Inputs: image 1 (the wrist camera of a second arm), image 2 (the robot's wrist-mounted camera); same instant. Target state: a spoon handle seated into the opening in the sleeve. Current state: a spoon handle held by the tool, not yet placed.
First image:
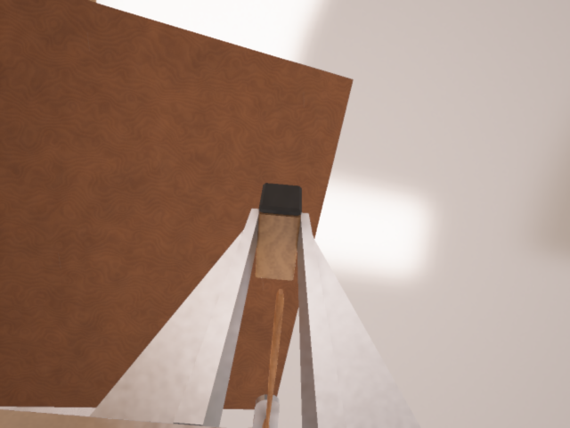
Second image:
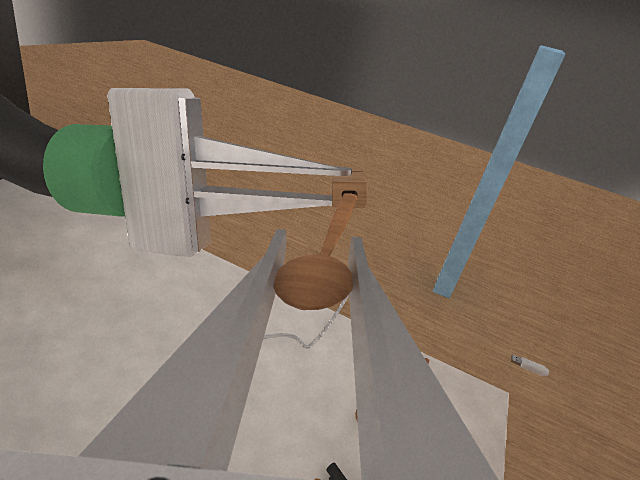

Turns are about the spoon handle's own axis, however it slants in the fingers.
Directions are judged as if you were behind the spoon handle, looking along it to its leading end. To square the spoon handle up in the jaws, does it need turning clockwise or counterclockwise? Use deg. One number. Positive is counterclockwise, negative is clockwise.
-0.1
